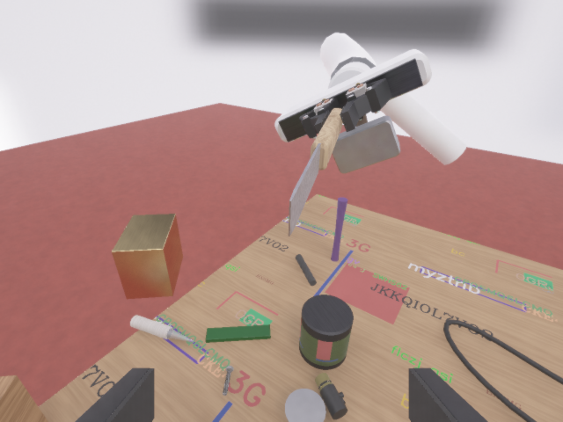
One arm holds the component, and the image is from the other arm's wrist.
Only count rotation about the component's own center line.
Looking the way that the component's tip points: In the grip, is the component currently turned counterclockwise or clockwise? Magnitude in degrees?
28° counterclockwise

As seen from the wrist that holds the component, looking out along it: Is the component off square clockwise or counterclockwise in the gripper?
counterclockwise

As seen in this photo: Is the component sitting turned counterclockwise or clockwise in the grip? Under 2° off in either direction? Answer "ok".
clockwise

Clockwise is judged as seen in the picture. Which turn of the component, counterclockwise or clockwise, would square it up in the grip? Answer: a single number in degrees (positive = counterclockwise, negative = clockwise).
28
